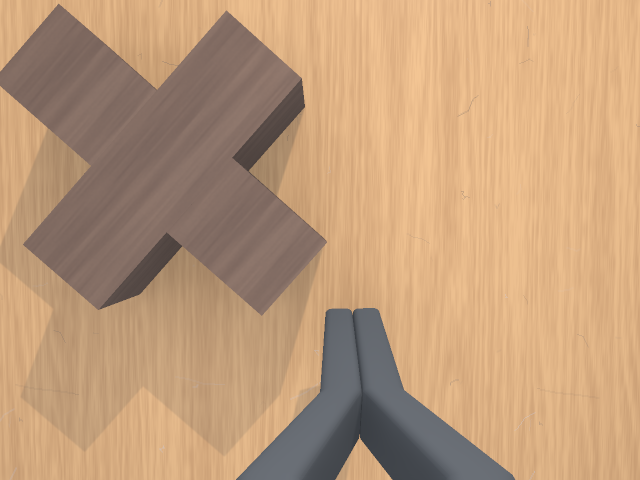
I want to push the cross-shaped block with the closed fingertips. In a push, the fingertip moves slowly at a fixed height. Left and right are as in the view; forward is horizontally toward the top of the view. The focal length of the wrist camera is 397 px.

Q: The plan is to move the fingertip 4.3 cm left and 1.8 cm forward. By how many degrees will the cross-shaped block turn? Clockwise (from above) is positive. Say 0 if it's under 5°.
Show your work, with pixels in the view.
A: The push goes from (351, 334) to (213, 279).
In the view, it goes mostly left.
The center of mass is at (178, 168).
The push's line passes below the center of mass.
Pushing left, below the center of mass, turns it clockwise.
Answer: 18
